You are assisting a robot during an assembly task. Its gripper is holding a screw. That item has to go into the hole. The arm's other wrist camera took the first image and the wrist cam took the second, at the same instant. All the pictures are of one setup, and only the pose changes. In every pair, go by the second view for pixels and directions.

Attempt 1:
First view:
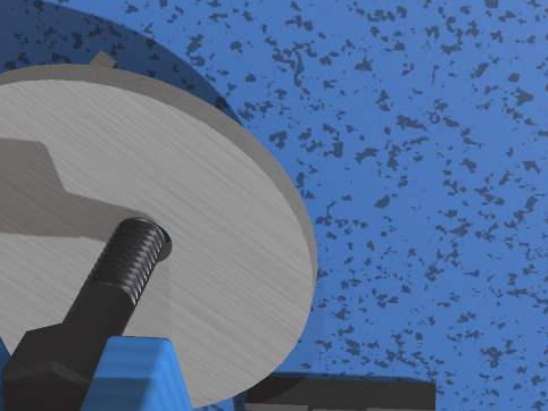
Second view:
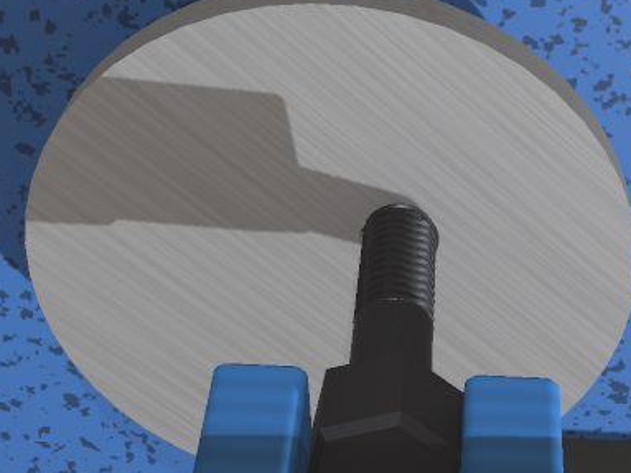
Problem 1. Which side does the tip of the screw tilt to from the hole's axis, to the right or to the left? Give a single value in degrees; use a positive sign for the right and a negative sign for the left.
-0.5
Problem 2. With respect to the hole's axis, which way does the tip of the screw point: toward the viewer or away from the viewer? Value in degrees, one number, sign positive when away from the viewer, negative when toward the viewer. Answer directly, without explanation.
0.1
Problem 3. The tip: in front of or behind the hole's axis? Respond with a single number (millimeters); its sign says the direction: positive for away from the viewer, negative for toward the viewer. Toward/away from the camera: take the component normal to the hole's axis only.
-1.9
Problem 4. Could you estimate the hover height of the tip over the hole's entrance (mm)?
1.1

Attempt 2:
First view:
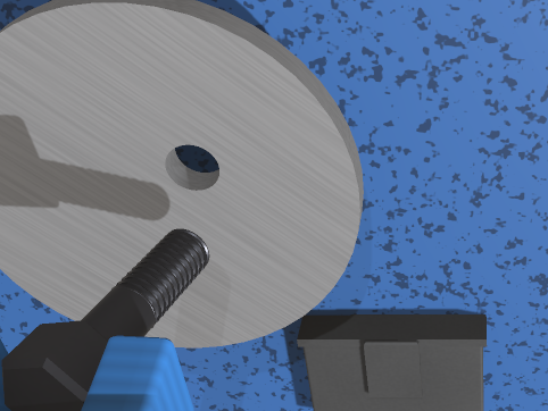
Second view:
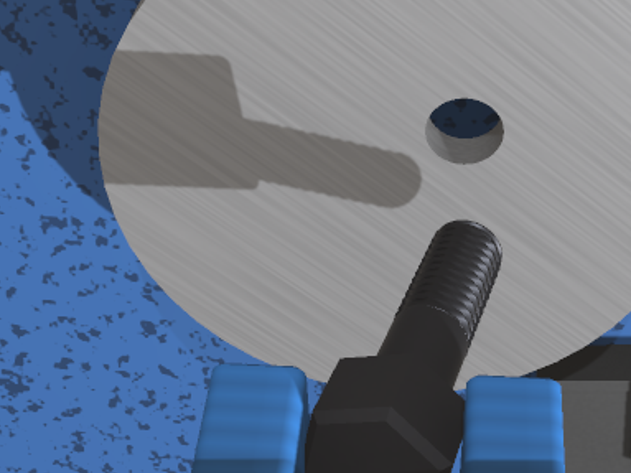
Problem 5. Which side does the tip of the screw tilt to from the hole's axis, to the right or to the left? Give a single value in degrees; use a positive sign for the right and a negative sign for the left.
13.3
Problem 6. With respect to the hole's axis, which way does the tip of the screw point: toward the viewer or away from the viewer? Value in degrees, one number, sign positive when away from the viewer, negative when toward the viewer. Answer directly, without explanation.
3.9
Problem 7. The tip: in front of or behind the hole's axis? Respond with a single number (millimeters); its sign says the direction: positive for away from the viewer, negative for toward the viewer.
8.9
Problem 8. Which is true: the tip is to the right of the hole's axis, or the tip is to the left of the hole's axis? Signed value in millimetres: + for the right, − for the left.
0.6
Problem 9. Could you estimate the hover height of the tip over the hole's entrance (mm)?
9.5

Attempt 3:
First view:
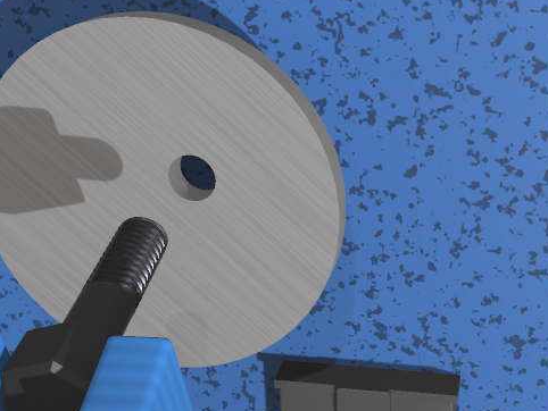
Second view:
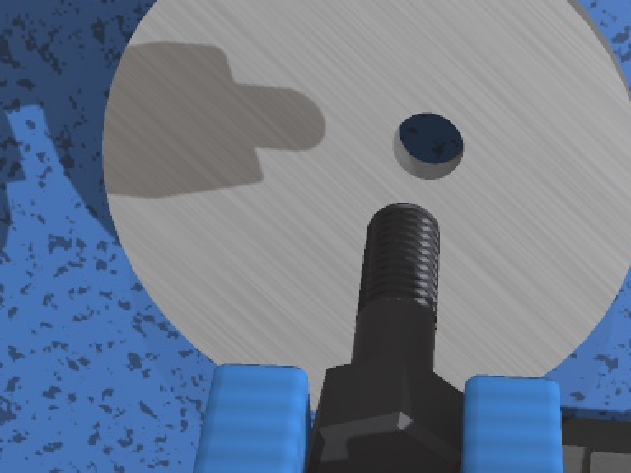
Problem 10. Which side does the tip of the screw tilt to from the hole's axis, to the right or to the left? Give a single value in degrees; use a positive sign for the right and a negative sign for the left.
-8.4
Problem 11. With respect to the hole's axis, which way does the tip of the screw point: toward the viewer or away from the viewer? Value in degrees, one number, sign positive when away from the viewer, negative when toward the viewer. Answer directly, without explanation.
-10.0
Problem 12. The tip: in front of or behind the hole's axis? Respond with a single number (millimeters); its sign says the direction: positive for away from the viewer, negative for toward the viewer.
2.2
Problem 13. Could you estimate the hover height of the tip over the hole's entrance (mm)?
19.3
